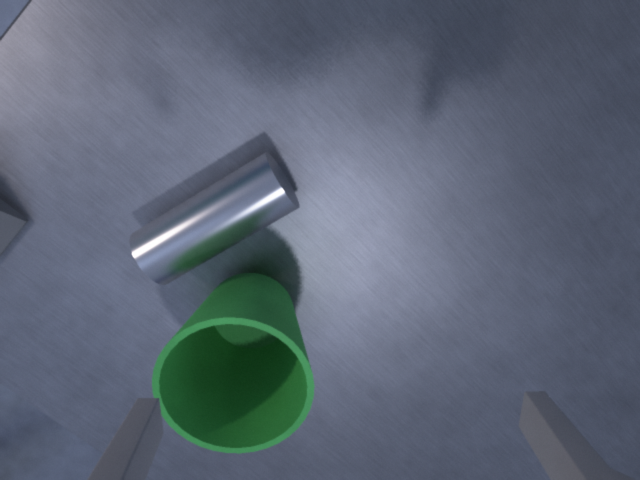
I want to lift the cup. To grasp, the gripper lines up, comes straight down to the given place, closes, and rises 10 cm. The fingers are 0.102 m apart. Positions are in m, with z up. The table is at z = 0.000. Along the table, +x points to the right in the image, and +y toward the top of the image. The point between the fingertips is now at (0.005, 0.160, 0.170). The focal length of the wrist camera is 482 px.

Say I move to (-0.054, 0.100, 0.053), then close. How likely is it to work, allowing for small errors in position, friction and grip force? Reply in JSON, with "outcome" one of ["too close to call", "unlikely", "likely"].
{"outcome": "too close to call"}
